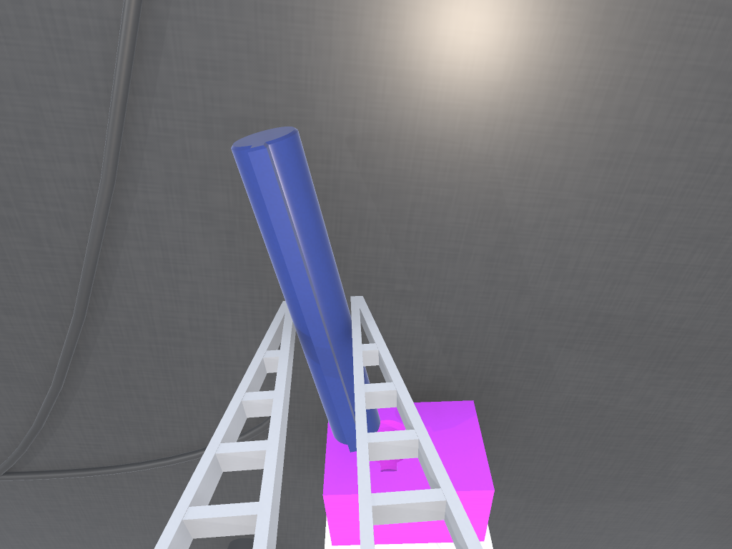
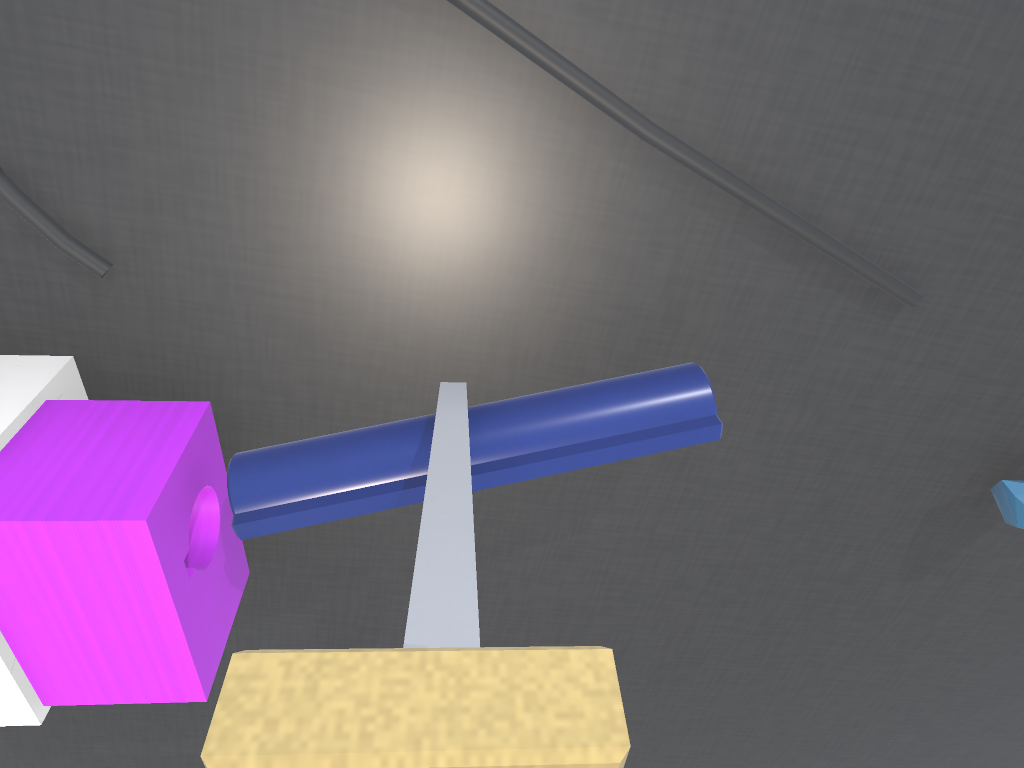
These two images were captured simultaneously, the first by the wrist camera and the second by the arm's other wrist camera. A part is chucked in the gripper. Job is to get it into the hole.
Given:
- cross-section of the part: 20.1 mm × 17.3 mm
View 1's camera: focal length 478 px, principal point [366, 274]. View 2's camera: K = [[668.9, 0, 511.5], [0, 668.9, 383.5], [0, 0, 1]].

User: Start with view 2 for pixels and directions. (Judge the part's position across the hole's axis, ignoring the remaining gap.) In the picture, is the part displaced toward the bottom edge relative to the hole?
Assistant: No
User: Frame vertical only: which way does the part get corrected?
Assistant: Toward the bottom
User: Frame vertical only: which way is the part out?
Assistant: Toward the top
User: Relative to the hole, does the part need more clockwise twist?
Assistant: Yes.
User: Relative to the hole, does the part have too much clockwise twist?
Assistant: No.
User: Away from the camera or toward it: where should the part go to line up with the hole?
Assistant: Away from it
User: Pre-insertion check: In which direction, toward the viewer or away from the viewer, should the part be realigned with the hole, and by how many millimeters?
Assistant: Away from the viewer, 7.7 mm
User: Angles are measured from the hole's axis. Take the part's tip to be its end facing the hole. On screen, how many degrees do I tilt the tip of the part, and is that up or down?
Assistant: 12°, up
